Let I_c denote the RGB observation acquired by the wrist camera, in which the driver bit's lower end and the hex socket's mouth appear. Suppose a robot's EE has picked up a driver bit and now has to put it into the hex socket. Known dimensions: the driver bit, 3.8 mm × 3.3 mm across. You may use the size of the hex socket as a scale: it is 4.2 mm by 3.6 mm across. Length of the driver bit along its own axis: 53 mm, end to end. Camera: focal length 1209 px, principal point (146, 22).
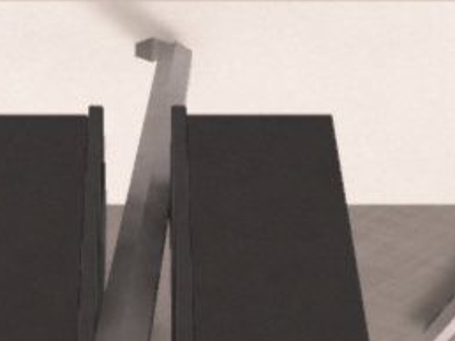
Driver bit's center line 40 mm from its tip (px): (135, 275)
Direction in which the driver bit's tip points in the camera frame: [0.09, -0.35, 0.93]
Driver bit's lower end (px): (176, 57)
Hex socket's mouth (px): (152, 50)
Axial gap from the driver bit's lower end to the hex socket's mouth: 1 mm

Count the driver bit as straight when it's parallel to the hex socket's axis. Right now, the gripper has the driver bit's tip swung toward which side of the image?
Right

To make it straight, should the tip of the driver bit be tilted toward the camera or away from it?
The tip should be tilted 30.4° toward the camera.
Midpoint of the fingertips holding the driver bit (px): (137, 163)
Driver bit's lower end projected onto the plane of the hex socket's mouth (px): (175, 50)
